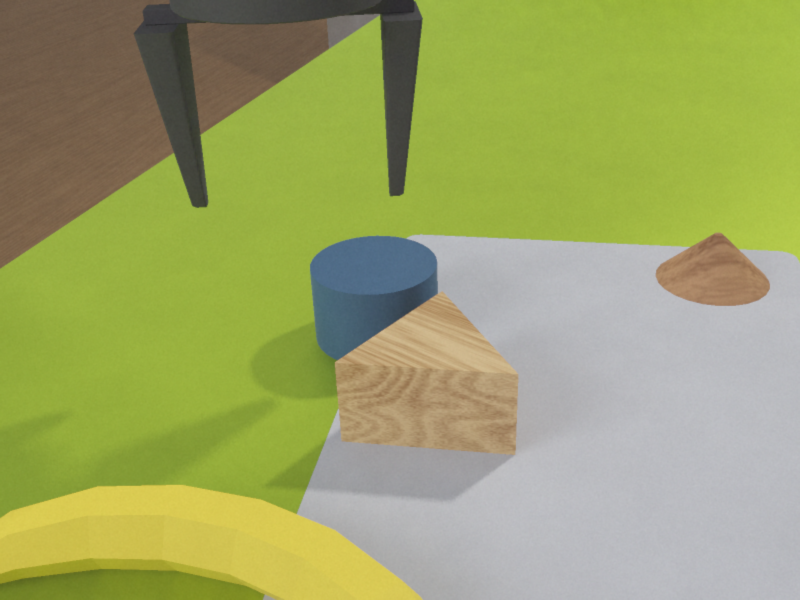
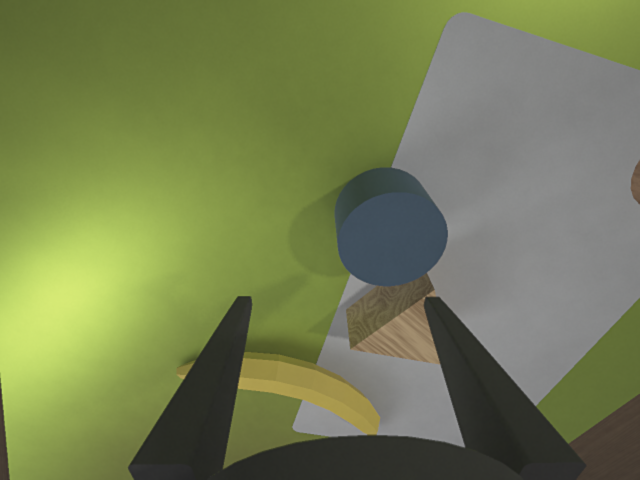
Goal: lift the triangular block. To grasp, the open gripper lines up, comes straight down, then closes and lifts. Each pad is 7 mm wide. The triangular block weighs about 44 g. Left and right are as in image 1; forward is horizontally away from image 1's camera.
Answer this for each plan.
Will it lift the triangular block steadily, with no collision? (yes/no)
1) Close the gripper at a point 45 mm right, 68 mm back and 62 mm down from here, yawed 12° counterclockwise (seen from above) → yes
